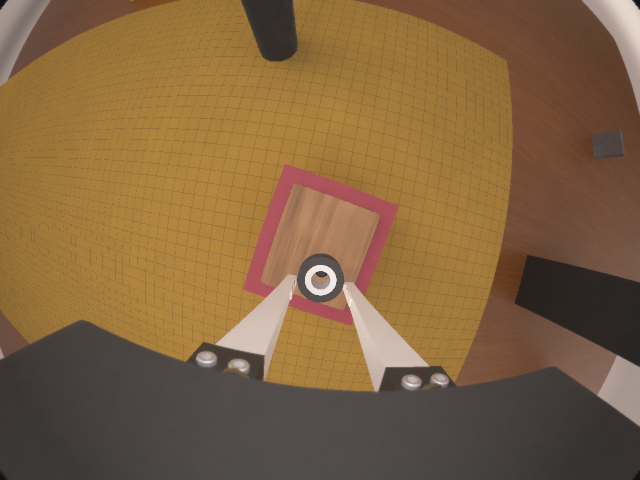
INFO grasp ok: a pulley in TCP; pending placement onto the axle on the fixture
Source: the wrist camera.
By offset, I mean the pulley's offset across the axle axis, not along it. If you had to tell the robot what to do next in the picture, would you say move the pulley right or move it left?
I'd say move it right.

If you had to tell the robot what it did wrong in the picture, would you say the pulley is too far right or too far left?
I'd say it's too far left.

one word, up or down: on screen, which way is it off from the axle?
down

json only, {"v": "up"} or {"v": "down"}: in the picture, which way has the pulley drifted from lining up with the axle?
{"v": "down"}
